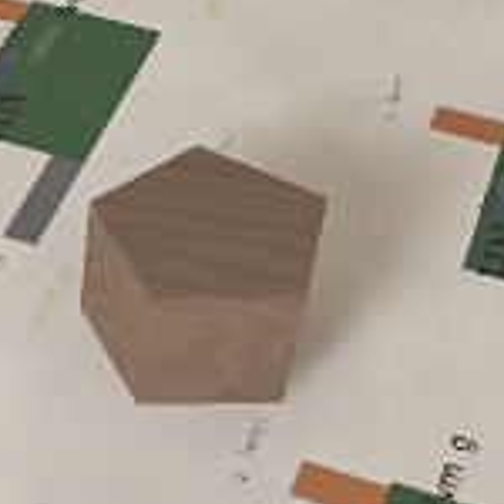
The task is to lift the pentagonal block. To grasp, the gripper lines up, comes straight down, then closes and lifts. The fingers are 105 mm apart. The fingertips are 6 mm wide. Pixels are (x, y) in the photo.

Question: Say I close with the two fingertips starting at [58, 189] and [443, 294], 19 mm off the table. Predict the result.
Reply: It's held firmly, and lifts cleanly.
